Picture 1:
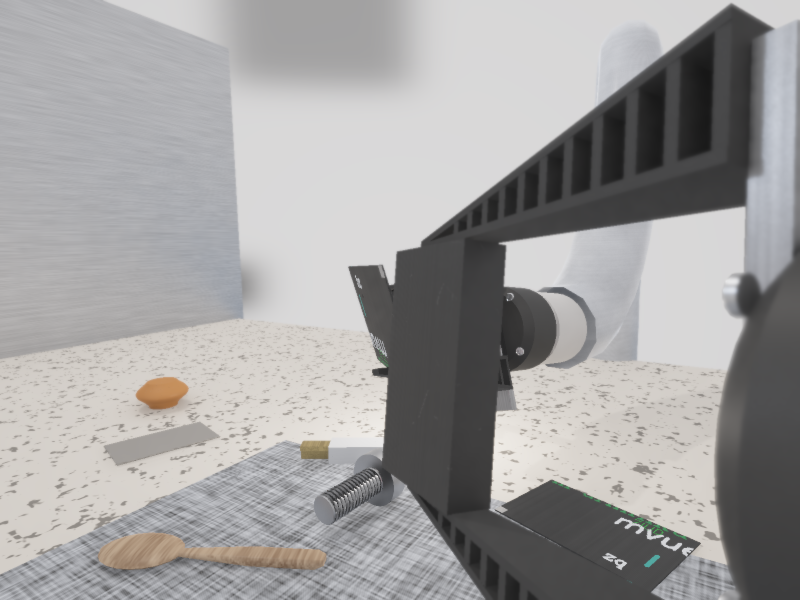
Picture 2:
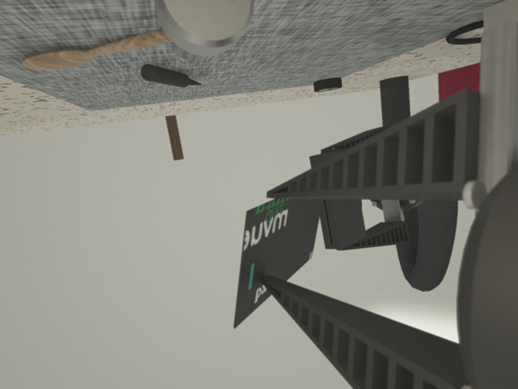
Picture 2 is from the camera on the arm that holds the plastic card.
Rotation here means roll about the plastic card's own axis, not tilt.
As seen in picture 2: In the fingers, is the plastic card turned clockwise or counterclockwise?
clockwise
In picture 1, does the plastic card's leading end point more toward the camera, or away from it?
toward
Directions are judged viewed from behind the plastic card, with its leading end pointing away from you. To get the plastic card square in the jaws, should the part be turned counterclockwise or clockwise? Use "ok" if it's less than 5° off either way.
counterclockwise
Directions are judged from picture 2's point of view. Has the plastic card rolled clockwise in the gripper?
yes
